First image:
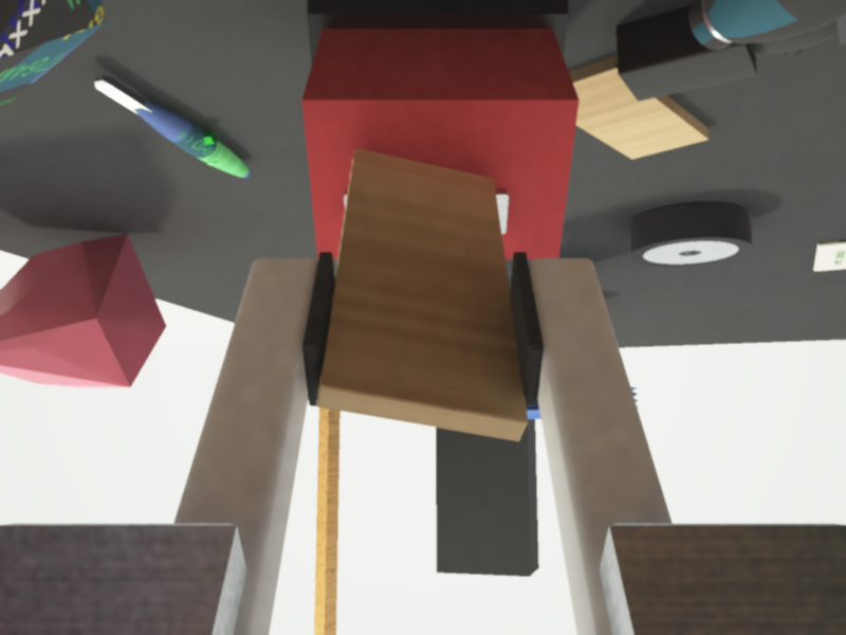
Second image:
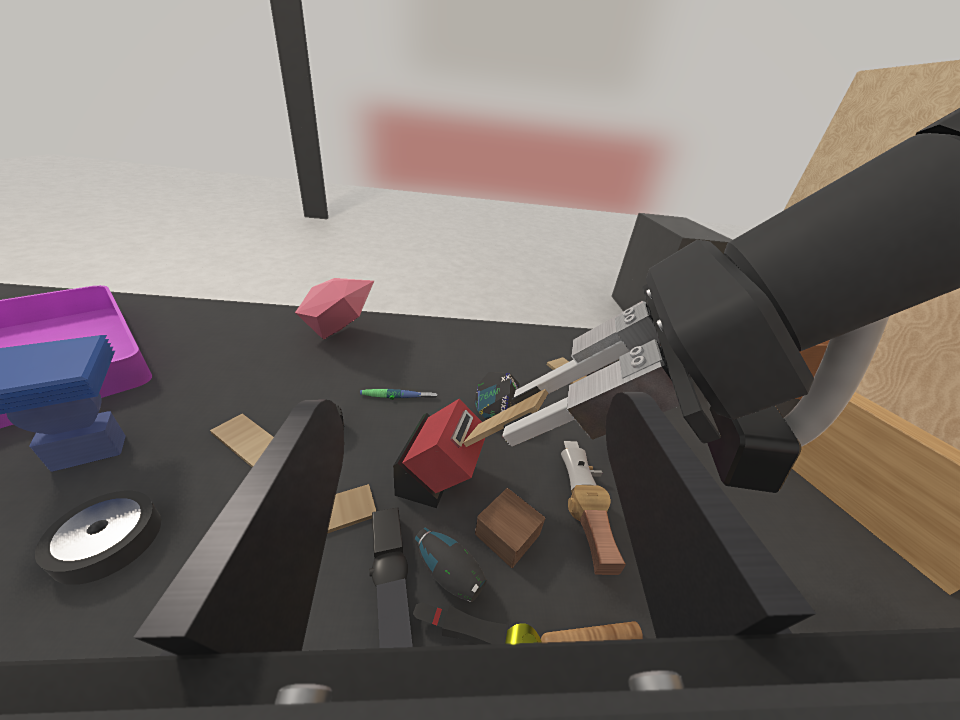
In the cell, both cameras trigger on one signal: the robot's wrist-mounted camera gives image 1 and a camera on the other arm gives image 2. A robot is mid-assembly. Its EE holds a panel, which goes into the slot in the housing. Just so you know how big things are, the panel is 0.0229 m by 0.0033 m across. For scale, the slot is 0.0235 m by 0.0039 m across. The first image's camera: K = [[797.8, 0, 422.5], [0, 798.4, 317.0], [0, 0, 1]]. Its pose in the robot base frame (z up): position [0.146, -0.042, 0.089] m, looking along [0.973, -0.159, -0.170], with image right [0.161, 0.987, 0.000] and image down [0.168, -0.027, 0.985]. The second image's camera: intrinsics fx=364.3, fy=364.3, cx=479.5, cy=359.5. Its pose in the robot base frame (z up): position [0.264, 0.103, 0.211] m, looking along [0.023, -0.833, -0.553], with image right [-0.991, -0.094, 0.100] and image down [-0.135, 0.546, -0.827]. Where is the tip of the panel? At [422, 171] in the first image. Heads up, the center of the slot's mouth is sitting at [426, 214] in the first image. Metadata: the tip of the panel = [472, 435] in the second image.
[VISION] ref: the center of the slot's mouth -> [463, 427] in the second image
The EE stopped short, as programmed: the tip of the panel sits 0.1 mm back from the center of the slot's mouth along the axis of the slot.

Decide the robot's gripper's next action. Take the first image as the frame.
Turn the panel 14° counterclockwise, as seen from its tail end. Shift the panel 0.5 mm right and 8.1 mm farther from the camera. Then slide it straight in.
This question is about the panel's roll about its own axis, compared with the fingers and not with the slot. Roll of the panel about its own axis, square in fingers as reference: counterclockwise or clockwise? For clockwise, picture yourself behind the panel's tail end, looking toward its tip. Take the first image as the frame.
Clockwise
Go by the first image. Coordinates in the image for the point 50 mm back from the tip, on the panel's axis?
[422, 385]
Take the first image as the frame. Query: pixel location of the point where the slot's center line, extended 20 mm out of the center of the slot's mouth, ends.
[426, 285]
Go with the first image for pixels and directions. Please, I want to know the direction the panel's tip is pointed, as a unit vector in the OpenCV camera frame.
[0.00, -0.62, 0.78]
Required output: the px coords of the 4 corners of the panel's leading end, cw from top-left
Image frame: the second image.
[478, 424], [481, 428], [466, 447], [462, 442]
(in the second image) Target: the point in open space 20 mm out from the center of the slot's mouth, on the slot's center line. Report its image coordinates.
[486, 414]
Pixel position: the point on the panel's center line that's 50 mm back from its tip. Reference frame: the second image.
[535, 402]
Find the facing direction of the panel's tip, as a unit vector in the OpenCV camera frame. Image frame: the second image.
[-0.71, 0.47, 0.52]
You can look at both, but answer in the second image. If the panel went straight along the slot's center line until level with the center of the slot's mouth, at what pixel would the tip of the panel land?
[472, 435]
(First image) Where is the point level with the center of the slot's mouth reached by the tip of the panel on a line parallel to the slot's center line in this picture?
[422, 171]
